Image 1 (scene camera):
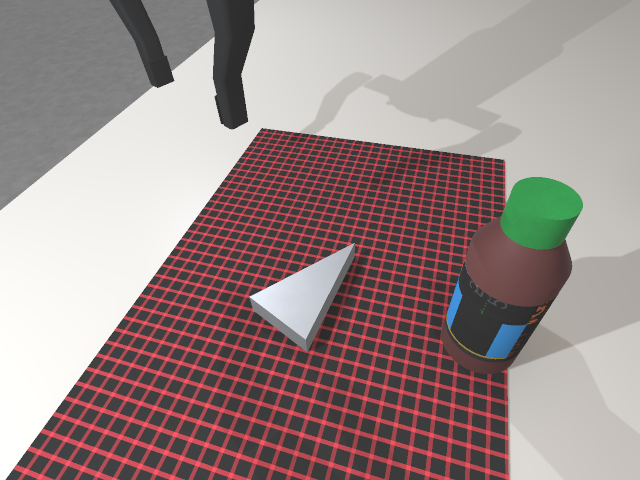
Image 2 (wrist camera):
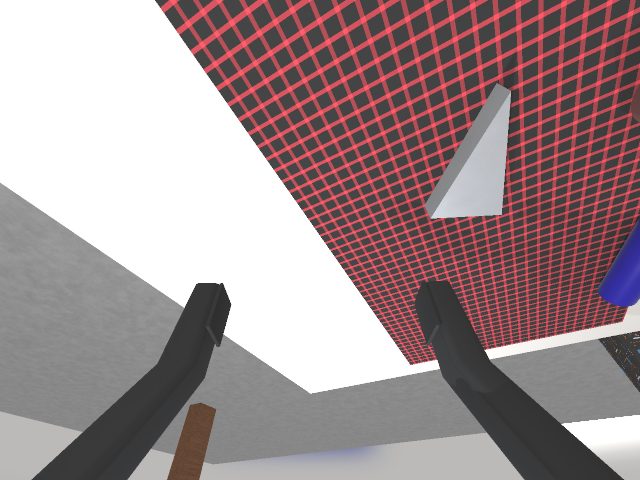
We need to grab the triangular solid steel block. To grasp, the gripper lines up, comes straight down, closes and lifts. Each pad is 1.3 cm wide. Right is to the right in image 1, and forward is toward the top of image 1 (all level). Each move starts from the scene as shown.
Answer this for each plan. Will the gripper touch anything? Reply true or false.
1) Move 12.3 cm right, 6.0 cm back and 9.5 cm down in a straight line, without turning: true
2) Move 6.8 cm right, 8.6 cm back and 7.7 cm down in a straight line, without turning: false
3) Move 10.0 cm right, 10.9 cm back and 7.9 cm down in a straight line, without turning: false
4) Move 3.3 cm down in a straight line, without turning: false
